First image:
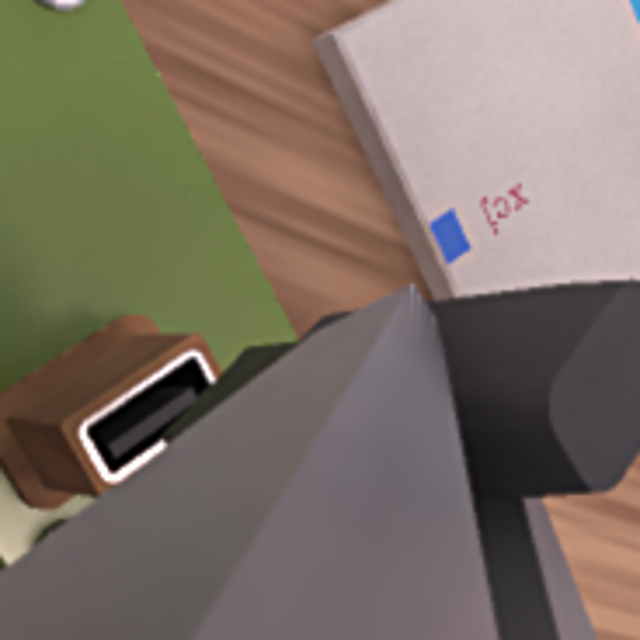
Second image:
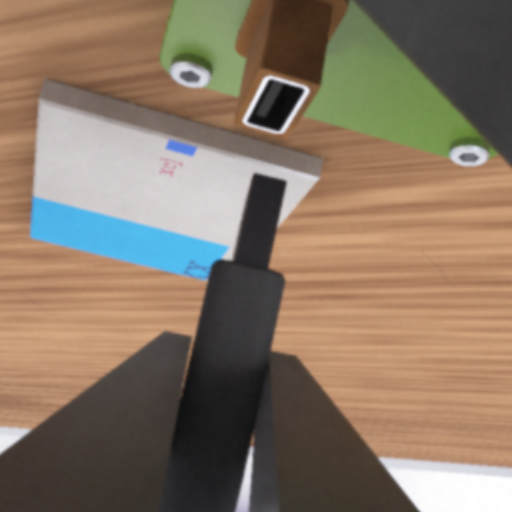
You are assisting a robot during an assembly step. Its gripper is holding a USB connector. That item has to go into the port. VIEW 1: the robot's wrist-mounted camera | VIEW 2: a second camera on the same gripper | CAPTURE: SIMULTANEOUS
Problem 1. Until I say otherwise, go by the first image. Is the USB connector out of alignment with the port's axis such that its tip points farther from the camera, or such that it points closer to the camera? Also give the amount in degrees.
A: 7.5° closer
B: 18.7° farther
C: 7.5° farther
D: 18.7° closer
A
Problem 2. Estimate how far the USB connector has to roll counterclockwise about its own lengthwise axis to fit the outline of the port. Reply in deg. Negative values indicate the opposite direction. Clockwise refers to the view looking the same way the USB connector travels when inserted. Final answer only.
-7.6
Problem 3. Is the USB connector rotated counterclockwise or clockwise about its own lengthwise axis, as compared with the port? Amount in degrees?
7.6° counterclockwise
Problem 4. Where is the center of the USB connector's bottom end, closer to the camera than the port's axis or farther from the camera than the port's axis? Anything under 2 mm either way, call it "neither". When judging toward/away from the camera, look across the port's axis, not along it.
neither
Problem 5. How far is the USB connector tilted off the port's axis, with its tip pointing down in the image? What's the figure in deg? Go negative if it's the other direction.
4.6
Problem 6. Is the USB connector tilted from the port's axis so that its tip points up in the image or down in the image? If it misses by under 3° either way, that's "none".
Down
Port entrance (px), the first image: (153, 414)
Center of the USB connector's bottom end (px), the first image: (218, 410)
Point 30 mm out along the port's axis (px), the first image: (332, 427)
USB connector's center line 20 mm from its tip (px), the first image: (377, 399)
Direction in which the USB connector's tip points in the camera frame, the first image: [-0.74, 0.13, 0.66]
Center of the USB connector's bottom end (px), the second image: (265, 189)
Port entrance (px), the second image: (274, 106)
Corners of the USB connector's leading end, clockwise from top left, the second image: (253, 171), (287, 179), (276, 205), (245, 197)
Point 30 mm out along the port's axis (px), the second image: (238, 309)
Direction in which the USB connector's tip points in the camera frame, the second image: [0.20, -0.96, 0.21]
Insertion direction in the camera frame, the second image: [0.15, -0.93, 0.35]
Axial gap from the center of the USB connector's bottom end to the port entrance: 12.6 mm
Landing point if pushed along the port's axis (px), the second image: (279, 108)
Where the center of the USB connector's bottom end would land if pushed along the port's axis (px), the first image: (151, 405)
